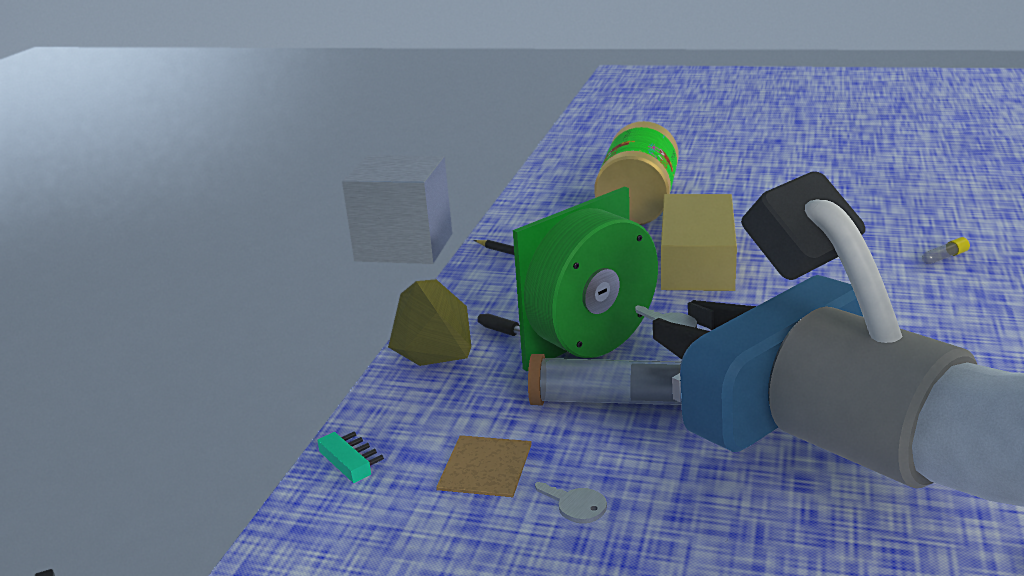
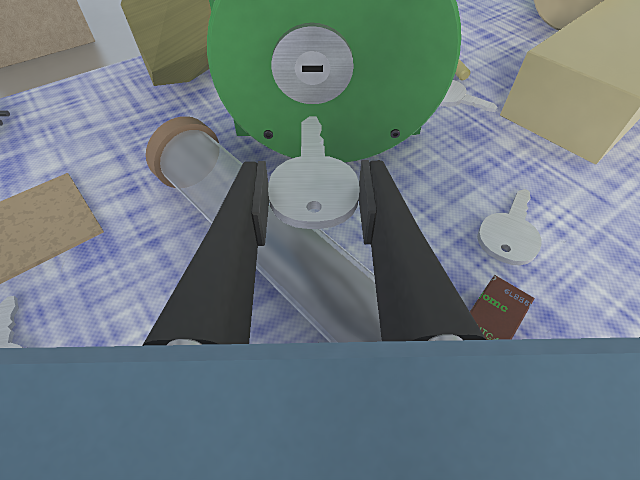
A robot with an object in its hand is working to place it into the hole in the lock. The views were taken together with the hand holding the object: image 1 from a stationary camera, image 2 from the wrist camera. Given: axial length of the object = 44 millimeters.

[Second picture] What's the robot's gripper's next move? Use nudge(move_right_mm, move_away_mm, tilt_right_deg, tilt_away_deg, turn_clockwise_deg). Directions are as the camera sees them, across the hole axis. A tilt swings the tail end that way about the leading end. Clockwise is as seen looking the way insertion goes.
nudge(0.0, 0.0, 0, 0, 0)
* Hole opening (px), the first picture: (602, 291)
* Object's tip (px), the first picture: (636, 307)
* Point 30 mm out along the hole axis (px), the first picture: (636, 307)
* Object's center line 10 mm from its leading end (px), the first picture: (648, 312)
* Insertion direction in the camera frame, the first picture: [-0.63, -0.32, 0.71]
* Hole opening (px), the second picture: (312, 68)
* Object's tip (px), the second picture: (313, 119)
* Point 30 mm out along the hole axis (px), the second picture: (313, 118)
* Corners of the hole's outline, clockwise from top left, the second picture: (301, 65), (323, 65), (322, 71), (302, 71)
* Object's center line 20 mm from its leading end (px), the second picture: (313, 160)
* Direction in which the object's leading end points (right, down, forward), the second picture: [-0.02, -0.80, 0.60]
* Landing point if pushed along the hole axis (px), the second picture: (312, 68)
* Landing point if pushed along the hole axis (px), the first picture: (602, 291)
